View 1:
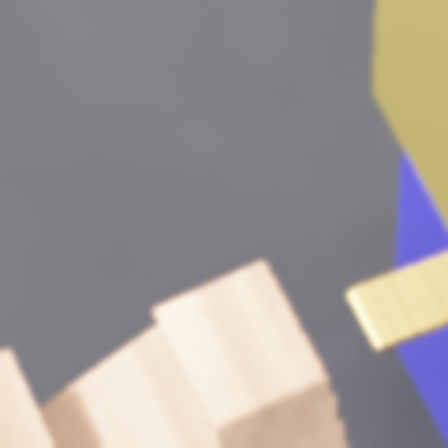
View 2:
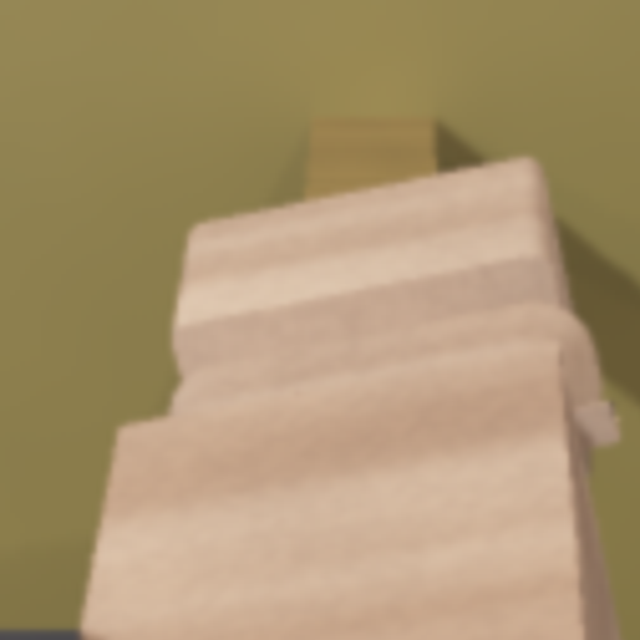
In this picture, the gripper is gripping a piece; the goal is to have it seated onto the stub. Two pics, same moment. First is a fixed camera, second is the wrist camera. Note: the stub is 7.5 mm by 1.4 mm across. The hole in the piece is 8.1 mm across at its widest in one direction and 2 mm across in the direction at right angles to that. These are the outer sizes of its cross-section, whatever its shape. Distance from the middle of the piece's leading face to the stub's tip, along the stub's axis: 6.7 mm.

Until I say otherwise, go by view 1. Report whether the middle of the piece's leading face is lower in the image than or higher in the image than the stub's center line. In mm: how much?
1.1 mm lower
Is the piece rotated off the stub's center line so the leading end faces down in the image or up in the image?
up
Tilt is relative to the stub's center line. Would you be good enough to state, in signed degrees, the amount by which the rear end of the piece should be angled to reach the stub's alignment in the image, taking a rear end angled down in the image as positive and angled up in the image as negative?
-3°
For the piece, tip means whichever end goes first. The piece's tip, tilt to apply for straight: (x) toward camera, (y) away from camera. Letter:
y
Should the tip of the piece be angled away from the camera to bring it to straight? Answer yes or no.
yes
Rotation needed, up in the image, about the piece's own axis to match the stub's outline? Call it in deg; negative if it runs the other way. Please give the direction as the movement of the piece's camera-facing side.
-13
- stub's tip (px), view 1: (362, 322)
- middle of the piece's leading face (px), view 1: (307, 355)
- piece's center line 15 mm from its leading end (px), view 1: (173, 416)
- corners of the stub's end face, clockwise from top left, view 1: (348, 290), (378, 347), (377, 354), (347, 298)
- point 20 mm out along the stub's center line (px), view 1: (184, 391)
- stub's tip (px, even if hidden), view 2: (370, 251)
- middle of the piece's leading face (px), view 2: (387, 297)
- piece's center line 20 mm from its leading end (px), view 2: (382, 477)
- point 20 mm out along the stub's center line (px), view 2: (368, 366)
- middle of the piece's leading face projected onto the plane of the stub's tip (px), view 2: (387, 261)
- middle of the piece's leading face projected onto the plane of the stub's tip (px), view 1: (366, 332)
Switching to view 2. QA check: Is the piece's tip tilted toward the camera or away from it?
The tip is tilted 8° toward the camera.
